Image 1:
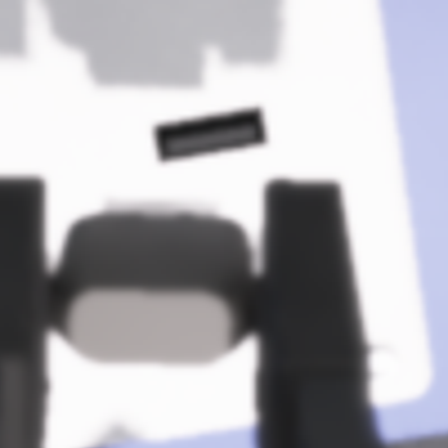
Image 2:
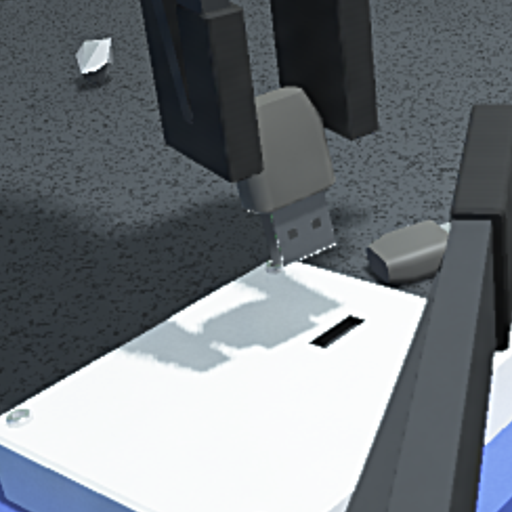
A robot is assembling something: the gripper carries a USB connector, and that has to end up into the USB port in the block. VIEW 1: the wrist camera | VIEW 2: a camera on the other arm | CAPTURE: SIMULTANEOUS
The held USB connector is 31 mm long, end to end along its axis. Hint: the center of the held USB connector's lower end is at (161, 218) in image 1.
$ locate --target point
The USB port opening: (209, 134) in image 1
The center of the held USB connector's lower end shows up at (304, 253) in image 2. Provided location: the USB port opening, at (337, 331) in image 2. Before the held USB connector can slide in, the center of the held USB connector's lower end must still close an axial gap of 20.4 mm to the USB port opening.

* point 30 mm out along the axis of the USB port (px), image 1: (211, 246)
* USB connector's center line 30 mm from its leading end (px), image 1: (150, 325)
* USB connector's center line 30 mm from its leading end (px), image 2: (267, 104)
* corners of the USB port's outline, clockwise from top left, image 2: (306, 343), (349, 314), (367, 320), (325, 349)
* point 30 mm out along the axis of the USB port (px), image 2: (314, 197)
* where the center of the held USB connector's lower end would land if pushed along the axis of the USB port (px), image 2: (321, 343)
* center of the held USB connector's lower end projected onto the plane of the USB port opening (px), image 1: (164, 145)
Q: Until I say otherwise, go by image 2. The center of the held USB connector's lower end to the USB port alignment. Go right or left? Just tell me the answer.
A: right
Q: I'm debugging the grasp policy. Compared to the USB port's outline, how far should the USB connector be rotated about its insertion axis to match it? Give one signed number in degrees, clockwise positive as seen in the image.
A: -12°
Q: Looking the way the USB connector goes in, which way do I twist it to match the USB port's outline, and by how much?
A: Counterclockwise, 12°
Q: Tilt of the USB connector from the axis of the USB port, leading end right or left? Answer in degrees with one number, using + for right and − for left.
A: 3
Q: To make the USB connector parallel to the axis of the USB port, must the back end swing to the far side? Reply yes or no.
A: no
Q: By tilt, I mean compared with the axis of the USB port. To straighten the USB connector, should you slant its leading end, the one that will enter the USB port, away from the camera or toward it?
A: away
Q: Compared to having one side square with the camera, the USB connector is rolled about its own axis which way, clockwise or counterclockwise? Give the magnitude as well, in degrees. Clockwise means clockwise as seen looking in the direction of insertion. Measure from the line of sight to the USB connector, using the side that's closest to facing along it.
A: counterclockwise, 28°
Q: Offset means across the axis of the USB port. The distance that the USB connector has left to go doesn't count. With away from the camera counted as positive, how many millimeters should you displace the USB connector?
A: 3.5 mm
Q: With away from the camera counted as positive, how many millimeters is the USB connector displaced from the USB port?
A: -3.5 mm
